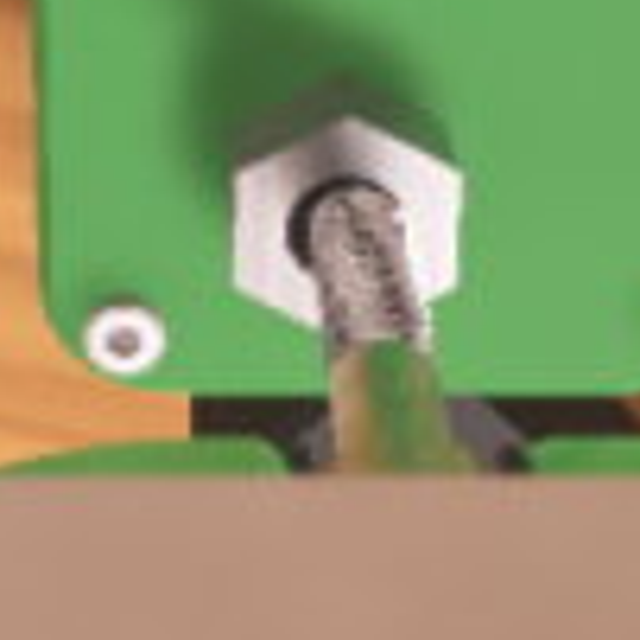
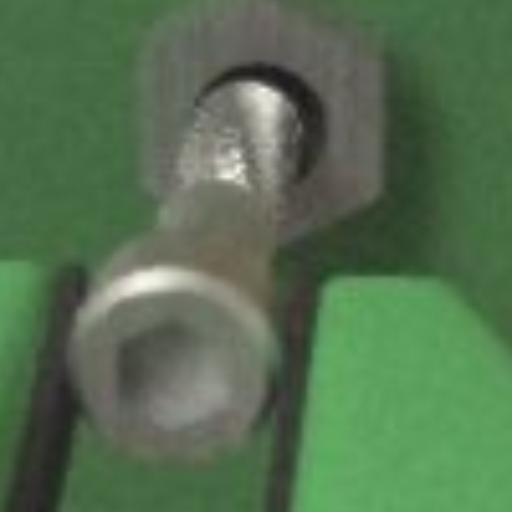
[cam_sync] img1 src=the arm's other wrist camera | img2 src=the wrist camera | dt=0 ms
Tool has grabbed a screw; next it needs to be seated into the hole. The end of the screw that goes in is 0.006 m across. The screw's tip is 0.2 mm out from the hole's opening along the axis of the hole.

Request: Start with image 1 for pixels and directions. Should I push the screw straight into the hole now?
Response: No. Move the screw 1 mm left. Then guide it straight in.
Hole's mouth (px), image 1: (346, 231)
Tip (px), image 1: (358, 230)
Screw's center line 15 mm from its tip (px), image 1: (384, 383)
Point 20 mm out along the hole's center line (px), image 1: (380, 444)
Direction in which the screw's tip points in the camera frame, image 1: [0.00, -0.34, 0.94]
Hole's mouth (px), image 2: (260, 127)
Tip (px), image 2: (247, 130)
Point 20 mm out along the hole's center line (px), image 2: (218, 271)
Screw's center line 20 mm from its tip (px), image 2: (203, 274)
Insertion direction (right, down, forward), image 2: [0.00, -0.37, 0.93]
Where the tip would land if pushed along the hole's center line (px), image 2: (247, 129)
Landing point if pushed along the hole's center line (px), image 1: (358, 228)
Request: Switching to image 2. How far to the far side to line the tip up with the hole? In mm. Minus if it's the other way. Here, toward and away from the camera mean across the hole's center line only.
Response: 0
